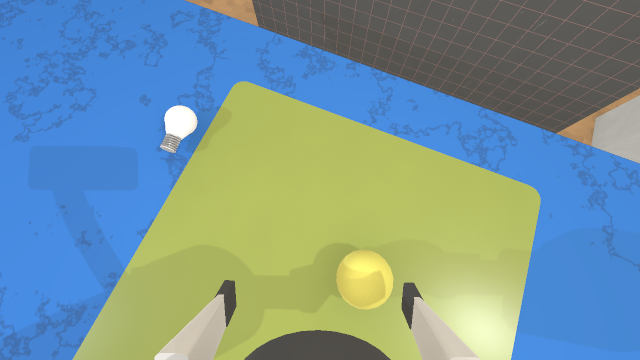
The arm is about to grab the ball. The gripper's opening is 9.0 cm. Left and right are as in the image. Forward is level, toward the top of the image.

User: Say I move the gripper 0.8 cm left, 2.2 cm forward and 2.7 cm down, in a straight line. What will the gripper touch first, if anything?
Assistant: The ball

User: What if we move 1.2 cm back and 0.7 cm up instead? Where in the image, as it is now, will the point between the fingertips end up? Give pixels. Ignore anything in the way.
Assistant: (318, 322)

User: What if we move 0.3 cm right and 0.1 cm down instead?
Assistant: (325, 294)

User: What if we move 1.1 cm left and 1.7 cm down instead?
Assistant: (299, 291)
